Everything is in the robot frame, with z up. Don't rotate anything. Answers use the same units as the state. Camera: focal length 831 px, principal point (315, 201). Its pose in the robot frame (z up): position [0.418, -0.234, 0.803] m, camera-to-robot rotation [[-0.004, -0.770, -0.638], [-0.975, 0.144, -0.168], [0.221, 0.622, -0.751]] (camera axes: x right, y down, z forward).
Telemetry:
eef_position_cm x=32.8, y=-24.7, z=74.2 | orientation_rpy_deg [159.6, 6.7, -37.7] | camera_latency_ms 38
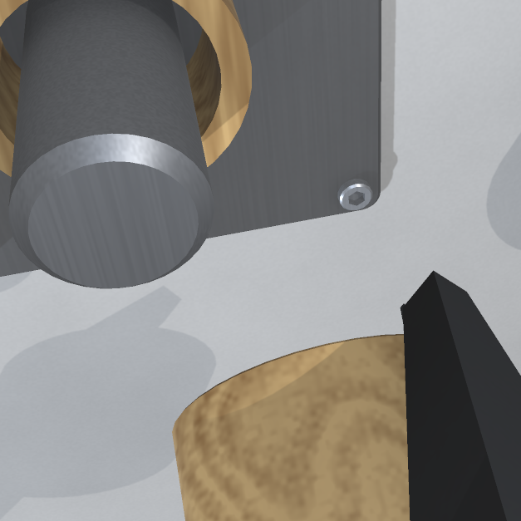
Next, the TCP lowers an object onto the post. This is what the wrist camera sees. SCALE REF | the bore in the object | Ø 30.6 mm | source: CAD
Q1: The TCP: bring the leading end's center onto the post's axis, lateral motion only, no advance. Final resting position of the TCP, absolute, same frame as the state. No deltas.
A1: x=35.7, y=-22.5, z=74.2
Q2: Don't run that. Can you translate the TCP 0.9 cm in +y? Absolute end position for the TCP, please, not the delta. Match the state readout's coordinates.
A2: x=32.8, y=-23.8, z=74.2
